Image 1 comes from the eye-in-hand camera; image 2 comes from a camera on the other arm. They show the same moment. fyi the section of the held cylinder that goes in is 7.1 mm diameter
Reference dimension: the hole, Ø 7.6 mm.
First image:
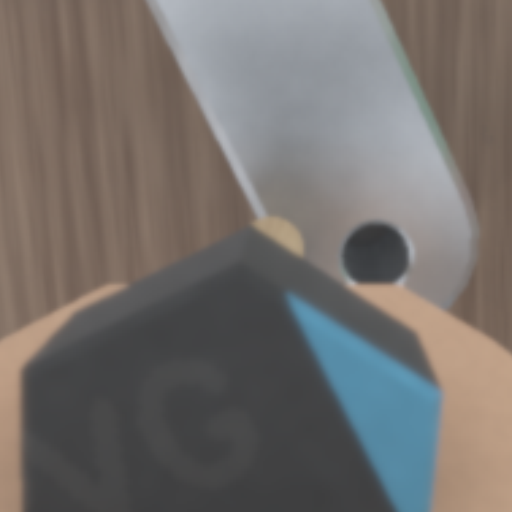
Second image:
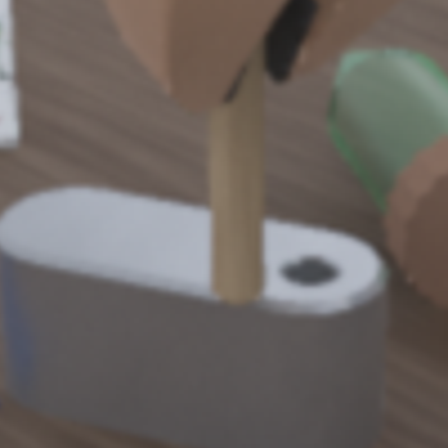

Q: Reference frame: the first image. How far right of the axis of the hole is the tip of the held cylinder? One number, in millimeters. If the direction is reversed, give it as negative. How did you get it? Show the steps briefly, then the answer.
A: Leading end at (271, 247), hole at (376, 257)
Gap along the axis ≈ 0.3 mm
Pushed straight in, it lands at (271, 246)
Its miss has a component of 104.8 px left
Scale that way ≈ 9.04 px/mm
Offset = 104.8 / 9.04 = 11.6 mm
Final answer: -11.6
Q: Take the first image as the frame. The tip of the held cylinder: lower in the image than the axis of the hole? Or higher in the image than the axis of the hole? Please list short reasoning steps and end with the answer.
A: Leading end at (271, 247), hole at (376, 257)
Gap along the axis ≈ 0.3 mm
Pushed straight in, it lands at (271, 246)
Its miss has a component of 11.4 px up in the image
Scale that way ≈ 8.84 px/mm
Offset = 11.4 / 8.84 = 1.3 mm
Final answer: higher
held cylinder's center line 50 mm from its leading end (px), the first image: (237, 436)
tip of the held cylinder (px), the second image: (238, 294)
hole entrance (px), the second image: (310, 270)
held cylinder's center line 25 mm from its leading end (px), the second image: (236, 119)
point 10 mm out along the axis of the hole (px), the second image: (311, 203)
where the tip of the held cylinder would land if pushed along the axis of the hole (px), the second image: (238, 296)
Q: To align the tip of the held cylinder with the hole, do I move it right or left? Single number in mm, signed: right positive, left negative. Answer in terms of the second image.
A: +9.5
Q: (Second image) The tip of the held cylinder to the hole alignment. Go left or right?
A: right
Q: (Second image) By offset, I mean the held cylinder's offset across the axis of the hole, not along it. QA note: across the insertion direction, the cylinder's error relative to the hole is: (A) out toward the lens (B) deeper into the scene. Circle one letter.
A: A
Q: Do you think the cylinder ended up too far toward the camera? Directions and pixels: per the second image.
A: Yes
